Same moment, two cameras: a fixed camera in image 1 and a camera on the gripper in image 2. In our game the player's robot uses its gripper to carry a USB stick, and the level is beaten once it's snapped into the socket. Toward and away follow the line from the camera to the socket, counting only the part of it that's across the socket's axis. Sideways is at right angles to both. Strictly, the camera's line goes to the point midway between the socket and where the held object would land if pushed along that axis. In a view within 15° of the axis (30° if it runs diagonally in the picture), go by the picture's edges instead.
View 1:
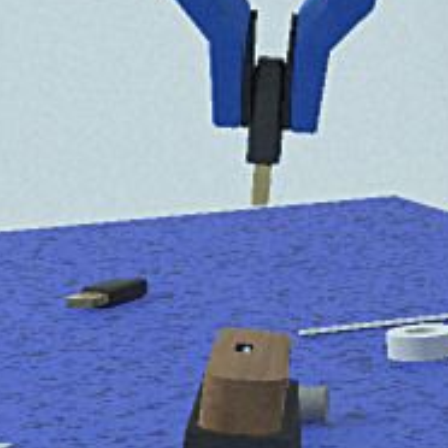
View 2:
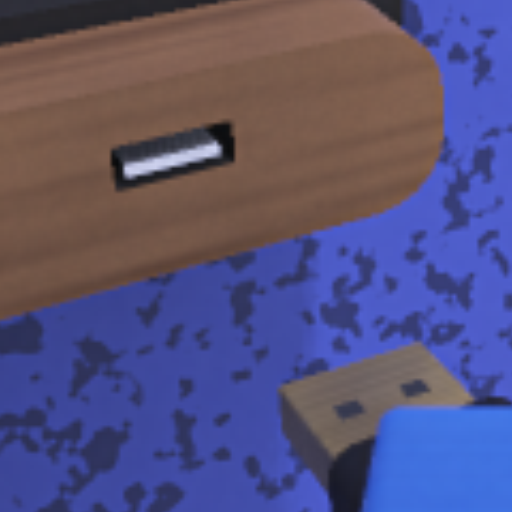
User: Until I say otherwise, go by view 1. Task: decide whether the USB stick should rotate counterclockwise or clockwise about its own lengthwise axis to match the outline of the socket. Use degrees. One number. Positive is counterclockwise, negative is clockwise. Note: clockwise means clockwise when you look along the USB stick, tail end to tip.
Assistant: 0.0

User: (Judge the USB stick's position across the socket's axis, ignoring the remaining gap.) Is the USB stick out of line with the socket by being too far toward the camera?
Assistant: Yes

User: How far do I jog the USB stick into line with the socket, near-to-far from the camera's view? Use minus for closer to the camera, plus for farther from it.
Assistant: +1 mm

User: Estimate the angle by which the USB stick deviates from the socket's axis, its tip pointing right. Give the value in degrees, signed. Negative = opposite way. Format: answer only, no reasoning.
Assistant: 2.1

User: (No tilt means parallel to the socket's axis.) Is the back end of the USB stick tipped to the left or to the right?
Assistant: left
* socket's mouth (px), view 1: (243, 347)
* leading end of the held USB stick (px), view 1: (260, 202)
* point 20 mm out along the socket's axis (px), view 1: (251, 280)
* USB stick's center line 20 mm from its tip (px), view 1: (265, 134)
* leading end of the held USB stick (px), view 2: (351, 385)
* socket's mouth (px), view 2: (174, 155)
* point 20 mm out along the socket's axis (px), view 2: (252, 248)
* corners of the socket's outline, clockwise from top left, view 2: (109, 148), (232, 119), (236, 162), (115, 192)
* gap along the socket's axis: 43 mm
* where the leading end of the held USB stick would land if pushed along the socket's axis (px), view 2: (164, 156)
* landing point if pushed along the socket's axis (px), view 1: (243, 348)

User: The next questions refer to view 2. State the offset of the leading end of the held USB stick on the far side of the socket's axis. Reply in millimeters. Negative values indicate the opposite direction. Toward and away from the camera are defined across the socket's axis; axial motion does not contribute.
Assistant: -1
